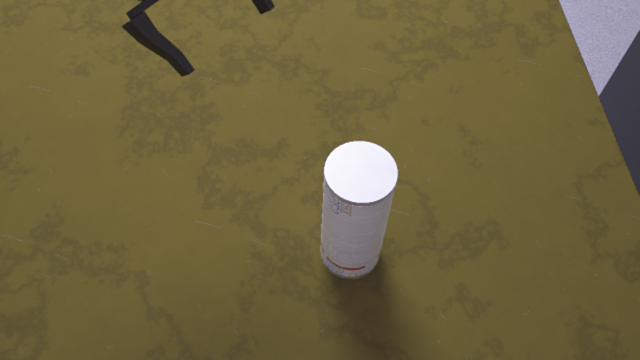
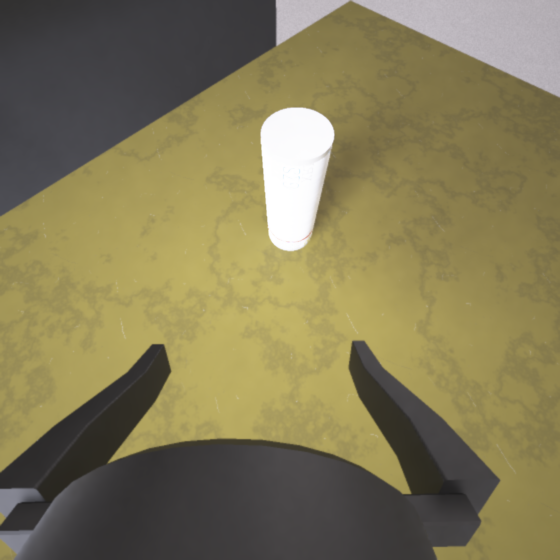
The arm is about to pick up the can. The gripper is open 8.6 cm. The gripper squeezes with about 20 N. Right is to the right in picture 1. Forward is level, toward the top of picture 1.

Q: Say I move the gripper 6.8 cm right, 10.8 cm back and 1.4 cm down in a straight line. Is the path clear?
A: Yes
